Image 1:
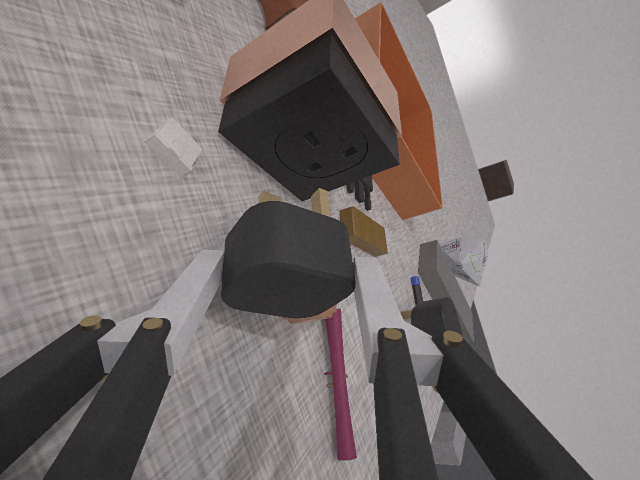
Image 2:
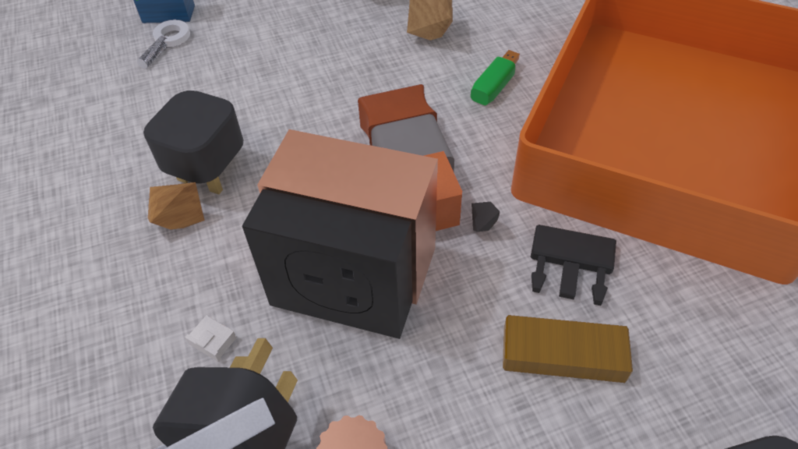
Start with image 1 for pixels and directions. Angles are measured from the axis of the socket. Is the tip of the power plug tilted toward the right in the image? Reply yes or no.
no
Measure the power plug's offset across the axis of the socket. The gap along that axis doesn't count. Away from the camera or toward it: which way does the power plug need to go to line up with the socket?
away
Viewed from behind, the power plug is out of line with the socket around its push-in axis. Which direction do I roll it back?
Clockwise
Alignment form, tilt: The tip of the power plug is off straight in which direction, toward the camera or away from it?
The tip is off straight by 3.5° away from the camera.
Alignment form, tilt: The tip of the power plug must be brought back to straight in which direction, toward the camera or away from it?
The tip must be brought back 3.5° toward the camera.
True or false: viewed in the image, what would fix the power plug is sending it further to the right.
True
